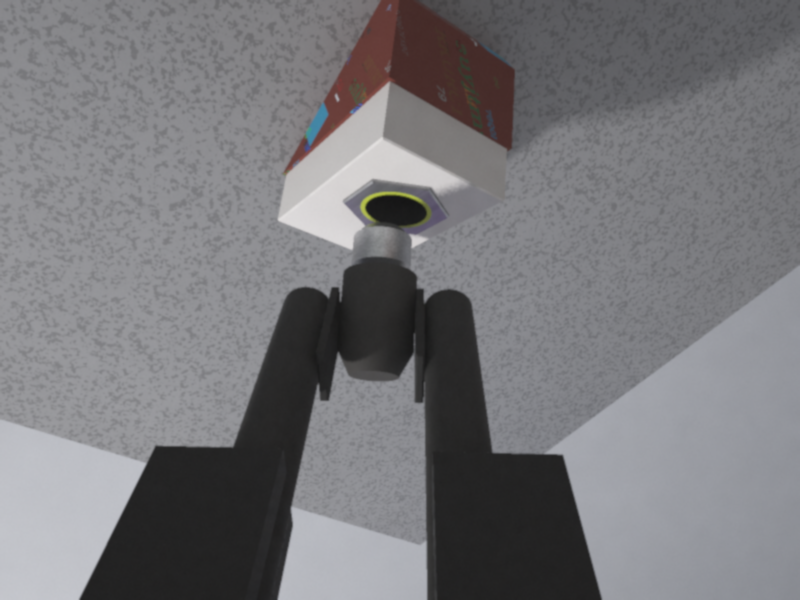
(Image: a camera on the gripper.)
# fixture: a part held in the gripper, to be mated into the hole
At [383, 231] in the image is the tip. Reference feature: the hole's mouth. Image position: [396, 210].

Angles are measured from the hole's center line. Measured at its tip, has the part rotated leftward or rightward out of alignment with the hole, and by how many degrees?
Leftward, 3°
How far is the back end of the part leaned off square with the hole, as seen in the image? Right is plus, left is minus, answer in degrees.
3°
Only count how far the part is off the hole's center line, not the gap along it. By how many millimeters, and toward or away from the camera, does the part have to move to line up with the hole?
6.1 mm toward the camera.
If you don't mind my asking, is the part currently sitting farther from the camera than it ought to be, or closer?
farther
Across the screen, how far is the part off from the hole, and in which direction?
2.9 mm to the left
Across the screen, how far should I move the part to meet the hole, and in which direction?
2.9 mm to the right
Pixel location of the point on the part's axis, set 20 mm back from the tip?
[379, 296]
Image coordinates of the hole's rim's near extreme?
[398, 194]
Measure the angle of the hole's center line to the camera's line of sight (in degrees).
60
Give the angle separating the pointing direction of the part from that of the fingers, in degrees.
40
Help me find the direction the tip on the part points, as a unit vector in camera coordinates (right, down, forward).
[0.05, -0.95, 0.32]
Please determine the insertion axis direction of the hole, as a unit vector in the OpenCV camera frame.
[0.10, -0.93, 0.37]
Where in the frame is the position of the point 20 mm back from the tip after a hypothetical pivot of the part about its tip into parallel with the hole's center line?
[375, 295]
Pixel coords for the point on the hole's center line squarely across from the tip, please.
[394, 222]
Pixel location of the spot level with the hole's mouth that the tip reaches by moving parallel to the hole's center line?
[384, 219]
